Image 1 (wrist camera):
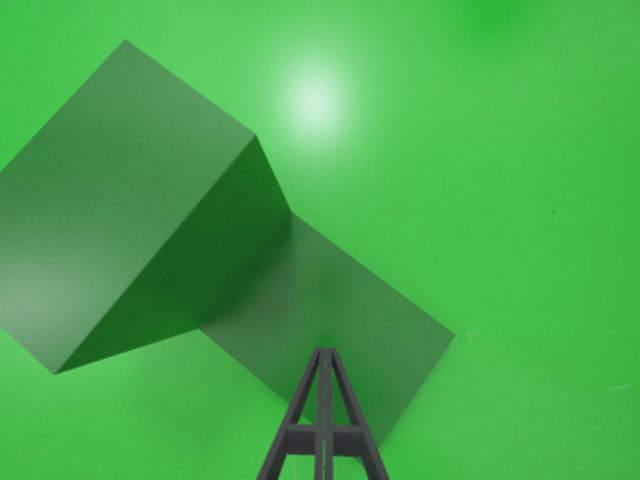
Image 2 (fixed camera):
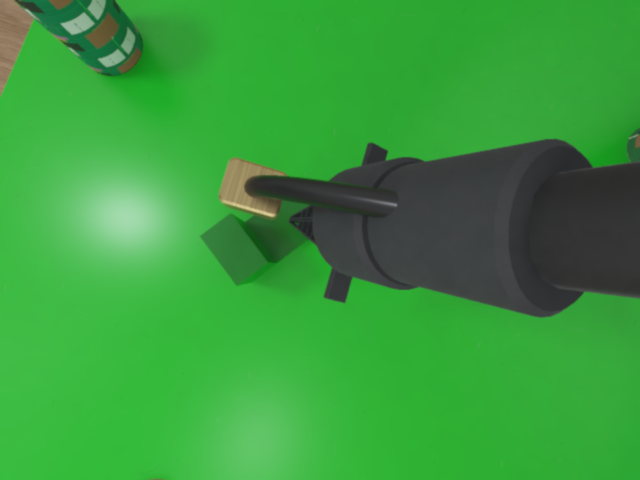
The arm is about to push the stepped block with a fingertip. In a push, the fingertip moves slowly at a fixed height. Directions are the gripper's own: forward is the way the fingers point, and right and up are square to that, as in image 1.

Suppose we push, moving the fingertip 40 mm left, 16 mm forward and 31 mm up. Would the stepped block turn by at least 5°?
No

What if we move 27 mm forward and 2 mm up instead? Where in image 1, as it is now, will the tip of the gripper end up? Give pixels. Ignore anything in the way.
(326, 300)

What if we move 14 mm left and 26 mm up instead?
(275, 274)

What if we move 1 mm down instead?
(325, 356)

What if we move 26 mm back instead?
(325, 434)
